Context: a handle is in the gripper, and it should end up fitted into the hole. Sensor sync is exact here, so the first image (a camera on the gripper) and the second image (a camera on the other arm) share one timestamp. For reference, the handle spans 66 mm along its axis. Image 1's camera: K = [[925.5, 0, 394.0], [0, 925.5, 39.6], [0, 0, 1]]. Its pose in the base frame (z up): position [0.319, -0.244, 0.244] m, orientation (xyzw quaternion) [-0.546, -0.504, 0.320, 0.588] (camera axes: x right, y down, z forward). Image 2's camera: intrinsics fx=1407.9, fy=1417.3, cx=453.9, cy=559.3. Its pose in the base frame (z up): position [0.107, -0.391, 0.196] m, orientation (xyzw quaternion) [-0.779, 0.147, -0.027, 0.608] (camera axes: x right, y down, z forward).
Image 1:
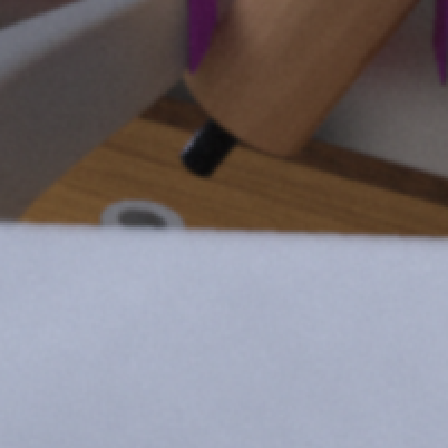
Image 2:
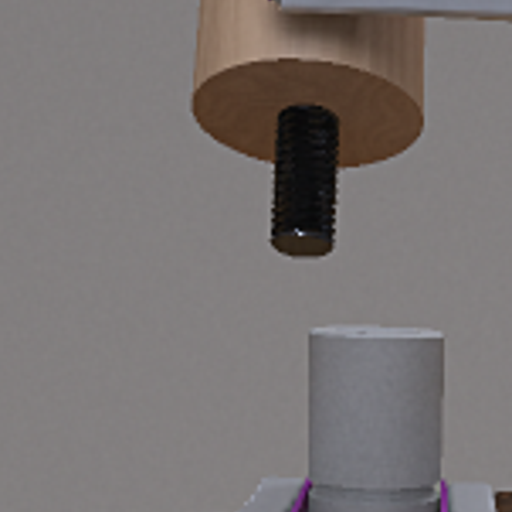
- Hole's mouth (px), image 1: [144, 220]
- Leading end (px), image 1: [195, 166]
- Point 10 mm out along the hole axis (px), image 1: [155, 175]
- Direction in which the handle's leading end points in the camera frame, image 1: [-0.63, 0.75, 0.22]
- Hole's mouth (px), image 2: [377, 330]
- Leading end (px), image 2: [302, 247]
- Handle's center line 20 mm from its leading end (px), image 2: [309, 93]
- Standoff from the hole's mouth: 9.4 mm
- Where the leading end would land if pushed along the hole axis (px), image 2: [301, 325]
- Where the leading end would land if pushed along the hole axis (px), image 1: [184, 206]
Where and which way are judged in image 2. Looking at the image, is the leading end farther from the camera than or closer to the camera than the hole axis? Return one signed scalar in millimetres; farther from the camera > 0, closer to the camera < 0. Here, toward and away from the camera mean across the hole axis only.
6.5
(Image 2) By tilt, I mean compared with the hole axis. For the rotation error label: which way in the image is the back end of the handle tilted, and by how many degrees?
Right, 2°
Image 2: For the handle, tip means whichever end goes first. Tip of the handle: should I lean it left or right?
Right.
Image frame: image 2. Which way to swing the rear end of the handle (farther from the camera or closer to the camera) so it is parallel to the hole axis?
Closer
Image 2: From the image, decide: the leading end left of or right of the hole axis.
Left
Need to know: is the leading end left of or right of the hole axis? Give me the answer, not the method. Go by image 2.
Left
